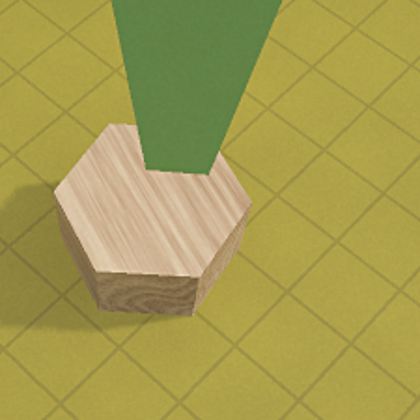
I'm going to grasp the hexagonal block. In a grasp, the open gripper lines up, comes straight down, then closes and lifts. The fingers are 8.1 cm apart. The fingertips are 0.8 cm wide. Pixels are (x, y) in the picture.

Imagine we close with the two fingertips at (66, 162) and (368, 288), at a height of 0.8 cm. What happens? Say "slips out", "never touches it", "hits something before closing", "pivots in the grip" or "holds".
holds
